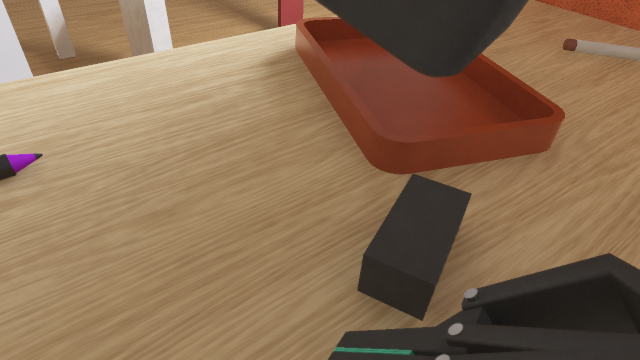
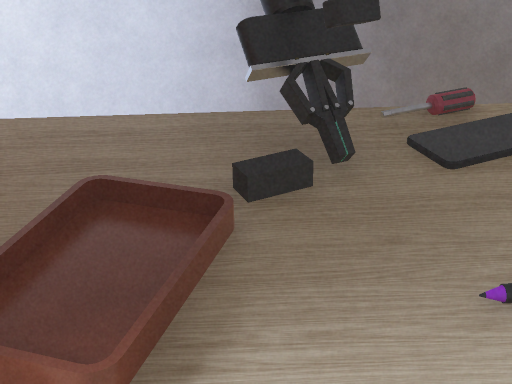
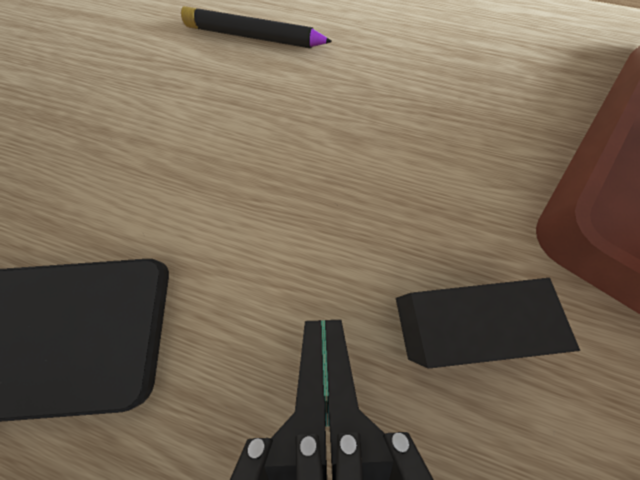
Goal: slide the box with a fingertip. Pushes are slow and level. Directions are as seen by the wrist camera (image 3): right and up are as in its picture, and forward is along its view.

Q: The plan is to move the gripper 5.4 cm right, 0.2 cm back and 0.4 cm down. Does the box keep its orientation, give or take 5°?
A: No.
